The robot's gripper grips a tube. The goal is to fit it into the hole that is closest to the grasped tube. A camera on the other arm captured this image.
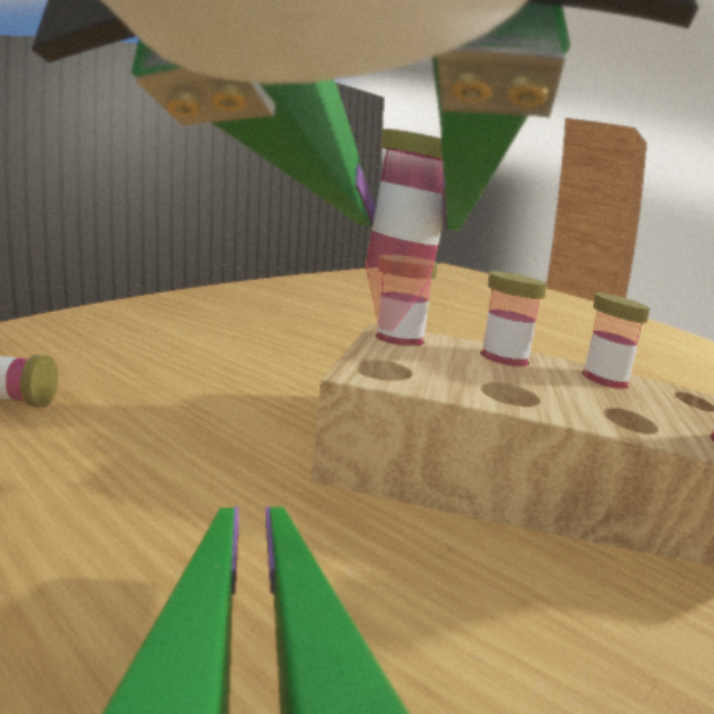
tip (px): (385, 328)
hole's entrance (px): (382, 369)
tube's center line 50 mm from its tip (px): (414, 189)
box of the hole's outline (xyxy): [352, 359, 413, 380]
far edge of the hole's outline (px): (383, 360)
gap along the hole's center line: 0.0201 m
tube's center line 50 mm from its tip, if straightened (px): (398, 187)
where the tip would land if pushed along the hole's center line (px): (379, 381)
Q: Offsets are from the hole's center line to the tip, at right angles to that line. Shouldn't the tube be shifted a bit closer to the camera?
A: No
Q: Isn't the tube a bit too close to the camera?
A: Yes
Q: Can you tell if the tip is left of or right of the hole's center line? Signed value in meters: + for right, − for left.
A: -0.0006
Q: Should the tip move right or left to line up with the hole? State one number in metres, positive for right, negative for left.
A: +0.0006
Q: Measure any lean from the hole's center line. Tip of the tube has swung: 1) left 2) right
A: 1
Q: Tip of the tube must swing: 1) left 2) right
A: 2
